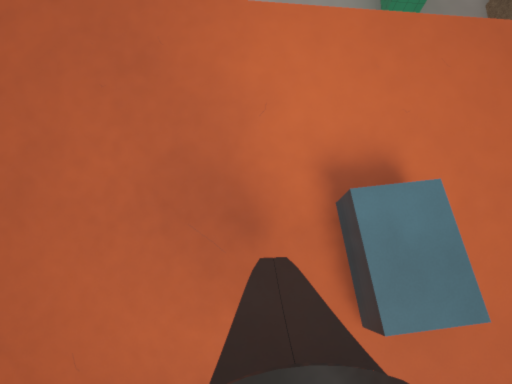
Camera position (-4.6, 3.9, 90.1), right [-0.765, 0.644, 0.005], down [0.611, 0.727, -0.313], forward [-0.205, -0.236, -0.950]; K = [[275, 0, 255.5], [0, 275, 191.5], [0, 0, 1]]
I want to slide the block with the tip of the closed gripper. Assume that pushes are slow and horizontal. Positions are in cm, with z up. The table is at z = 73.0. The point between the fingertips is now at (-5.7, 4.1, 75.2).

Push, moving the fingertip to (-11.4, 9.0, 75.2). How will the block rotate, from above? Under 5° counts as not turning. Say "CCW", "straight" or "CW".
CCW

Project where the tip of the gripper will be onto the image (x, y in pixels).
(416, 271)

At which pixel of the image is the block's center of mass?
(401, 253)

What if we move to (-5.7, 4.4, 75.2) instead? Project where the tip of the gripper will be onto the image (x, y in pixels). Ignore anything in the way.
(277, 273)
